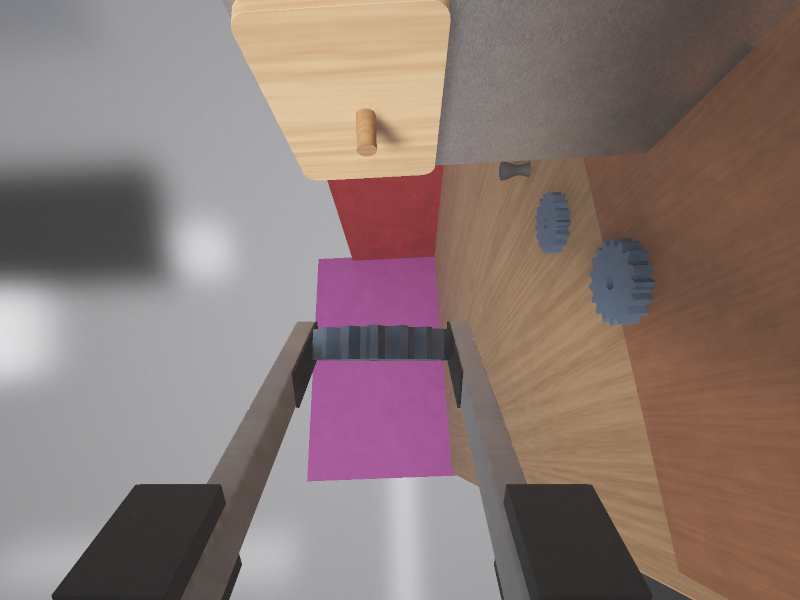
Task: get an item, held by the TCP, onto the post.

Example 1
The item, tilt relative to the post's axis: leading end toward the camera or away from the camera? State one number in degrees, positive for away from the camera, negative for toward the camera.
-3

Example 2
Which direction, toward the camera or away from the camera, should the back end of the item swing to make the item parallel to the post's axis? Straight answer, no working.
toward

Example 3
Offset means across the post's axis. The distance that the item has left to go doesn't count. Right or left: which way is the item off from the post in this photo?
It's off to the right.

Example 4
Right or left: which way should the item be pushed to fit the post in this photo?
It should be pushed to the left.

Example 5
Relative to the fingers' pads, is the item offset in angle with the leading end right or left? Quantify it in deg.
0°

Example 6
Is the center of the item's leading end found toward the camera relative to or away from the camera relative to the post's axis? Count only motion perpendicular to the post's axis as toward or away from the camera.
away

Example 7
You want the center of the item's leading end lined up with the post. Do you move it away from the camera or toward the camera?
toward
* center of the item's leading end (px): [381, 332]
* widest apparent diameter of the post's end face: 20 px
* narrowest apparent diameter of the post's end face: 12 px
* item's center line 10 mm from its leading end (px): [381, 356]
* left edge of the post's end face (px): [356, 150]
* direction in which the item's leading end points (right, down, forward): [0.00, -0.98, 0.18]
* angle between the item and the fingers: 56°
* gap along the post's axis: 81 mm
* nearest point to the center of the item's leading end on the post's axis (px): [371, 330]
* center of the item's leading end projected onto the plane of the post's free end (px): [376, 159]
